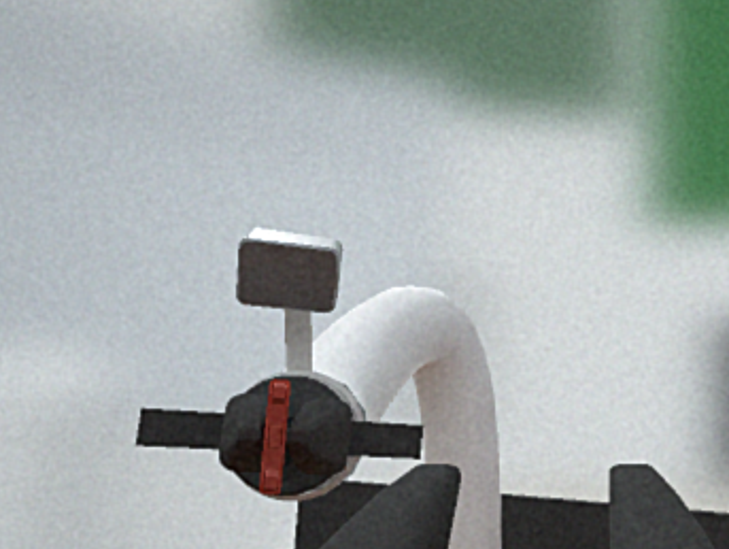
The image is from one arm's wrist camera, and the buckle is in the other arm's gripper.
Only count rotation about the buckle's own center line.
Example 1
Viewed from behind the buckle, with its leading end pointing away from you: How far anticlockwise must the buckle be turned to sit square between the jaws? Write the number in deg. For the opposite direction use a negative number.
+2
